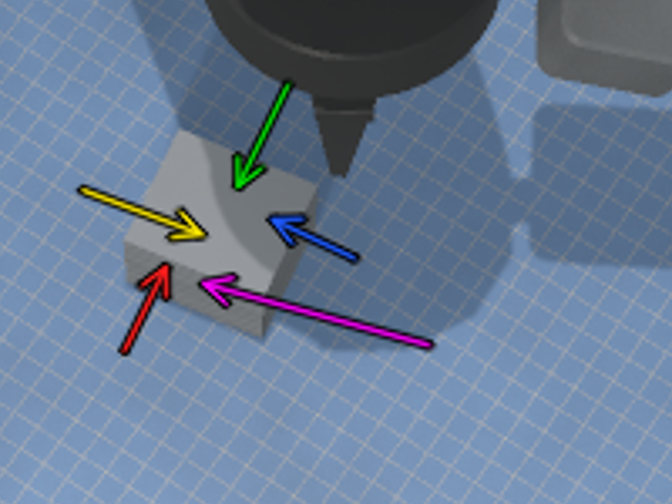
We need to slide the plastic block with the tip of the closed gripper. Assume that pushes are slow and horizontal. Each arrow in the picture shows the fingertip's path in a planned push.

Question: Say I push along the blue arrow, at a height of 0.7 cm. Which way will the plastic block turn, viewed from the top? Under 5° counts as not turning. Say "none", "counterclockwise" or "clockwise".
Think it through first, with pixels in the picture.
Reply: The push goes from (354, 258) to (273, 219).
In the picture, it goes mostly left.
The center of mass is at (221, 234). Projected to the push's height, it's at (221, 245).
The push's line passes above the center of mass.
Pushing left, above the center of mass, turns it counterclockwise.
Answer: counterclockwise
